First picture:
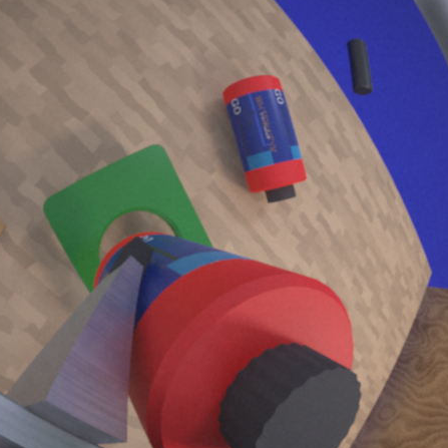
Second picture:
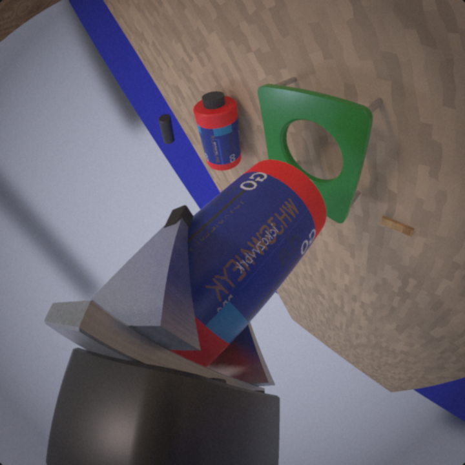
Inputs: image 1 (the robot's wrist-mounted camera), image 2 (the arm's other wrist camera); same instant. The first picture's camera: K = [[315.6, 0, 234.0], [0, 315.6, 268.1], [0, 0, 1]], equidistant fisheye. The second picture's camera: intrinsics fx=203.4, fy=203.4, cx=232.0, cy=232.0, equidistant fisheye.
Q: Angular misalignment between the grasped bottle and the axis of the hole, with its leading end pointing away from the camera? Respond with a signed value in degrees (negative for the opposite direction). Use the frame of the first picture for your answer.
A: 1
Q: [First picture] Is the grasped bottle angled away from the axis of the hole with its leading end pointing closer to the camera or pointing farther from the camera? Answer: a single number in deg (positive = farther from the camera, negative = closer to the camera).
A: 1
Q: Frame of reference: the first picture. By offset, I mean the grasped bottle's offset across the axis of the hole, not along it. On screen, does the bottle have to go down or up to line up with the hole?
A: Up
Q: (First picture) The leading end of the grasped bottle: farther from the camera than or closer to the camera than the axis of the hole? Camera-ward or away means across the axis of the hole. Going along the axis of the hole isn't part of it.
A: closer
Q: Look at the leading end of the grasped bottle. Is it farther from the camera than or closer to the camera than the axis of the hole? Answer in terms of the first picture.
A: closer
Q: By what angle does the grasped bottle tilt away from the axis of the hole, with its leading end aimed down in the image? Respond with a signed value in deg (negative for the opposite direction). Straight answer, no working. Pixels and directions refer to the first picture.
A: -7
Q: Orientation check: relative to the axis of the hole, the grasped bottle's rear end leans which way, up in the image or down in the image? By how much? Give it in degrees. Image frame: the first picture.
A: down, 7°
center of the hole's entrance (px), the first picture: [142, 253]
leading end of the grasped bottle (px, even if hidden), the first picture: [149, 288]
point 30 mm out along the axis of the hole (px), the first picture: [158, 255]
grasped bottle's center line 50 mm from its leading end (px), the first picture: [189, 326]
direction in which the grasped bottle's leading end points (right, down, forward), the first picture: [-0.50, -0.19, 0.85]
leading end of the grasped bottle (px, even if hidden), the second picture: [286, 198]
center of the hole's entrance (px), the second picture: [309, 154]
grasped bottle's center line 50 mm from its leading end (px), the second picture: [226, 261]
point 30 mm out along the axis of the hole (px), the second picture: [286, 174]
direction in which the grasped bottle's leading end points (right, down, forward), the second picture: [0.67, -0.66, 0.35]
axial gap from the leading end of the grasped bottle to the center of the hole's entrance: 52.6 mm
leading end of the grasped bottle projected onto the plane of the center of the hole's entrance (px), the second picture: [330, 156]
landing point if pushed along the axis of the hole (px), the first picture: [124, 277]
